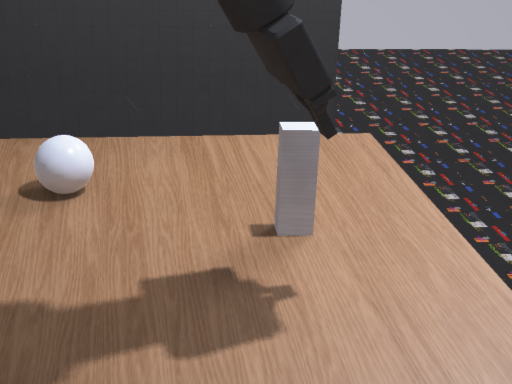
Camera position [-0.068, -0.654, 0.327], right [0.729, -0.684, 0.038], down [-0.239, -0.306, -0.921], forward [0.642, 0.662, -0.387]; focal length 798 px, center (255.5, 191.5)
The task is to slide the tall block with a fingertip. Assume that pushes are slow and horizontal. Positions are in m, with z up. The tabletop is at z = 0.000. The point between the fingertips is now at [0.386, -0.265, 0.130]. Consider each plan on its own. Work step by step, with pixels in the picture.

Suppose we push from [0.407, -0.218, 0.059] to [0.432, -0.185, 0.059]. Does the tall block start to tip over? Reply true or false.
Center of mass: [296, 179]
Path: [299, 191] to [292, 174]
The push is 0.059 m up, and the edge of the base is 0.013 m past the center of mass.
Tipping takes table friction over about 0.2, and most tables have more.
Answer: true

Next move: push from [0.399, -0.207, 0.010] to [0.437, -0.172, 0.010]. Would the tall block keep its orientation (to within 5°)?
Center of mass: [296, 179]
Path: [281, 239] to [283, 216]
Looking along the push, its line passes 0.010 m left of the center of mass.
Pushing on the left turns it clockwise.
Answer: No.
